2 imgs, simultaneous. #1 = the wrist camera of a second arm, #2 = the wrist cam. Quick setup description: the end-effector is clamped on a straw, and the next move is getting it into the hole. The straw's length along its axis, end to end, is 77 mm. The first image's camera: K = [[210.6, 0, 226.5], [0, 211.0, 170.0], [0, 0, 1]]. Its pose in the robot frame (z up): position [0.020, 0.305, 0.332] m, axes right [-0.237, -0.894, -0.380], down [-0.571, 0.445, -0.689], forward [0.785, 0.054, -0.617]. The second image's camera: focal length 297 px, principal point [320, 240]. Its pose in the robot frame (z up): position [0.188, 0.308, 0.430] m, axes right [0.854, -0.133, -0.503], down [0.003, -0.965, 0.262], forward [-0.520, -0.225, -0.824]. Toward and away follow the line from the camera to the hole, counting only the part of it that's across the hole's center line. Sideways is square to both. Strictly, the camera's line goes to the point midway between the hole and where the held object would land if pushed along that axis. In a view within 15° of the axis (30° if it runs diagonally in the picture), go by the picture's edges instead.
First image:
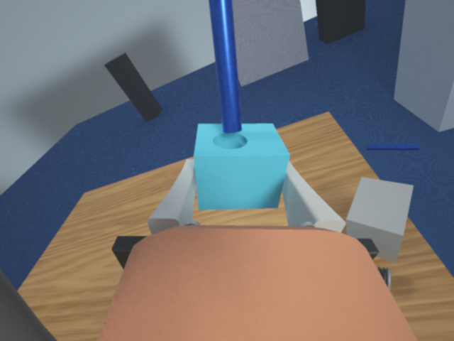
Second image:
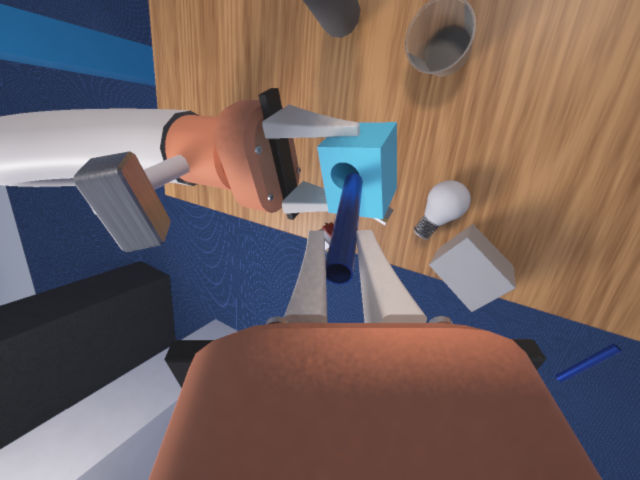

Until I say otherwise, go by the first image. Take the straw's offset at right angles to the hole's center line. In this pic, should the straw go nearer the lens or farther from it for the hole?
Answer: Nearer

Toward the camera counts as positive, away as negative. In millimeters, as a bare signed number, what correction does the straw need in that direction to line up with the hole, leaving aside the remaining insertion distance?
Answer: 6

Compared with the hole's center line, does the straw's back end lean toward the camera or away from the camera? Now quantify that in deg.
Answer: away, 15°

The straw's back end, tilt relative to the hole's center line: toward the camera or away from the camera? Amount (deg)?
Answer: away, 15°
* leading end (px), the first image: [232, 131]
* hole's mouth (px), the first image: [230, 140]
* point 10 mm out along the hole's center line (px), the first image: [230, 121]
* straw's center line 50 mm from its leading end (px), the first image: [222, 18]
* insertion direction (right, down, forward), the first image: [-0.02, 0.81, 0.58]
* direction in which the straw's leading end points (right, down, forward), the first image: [0.10, 0.93, 0.35]
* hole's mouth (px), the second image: [345, 176]
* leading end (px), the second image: [353, 182]
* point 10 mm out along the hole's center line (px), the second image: [338, 185]
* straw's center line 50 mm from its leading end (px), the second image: [345, 231]
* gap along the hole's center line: 2 mm
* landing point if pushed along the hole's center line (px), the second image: [354, 179]
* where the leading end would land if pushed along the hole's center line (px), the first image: [232, 135]
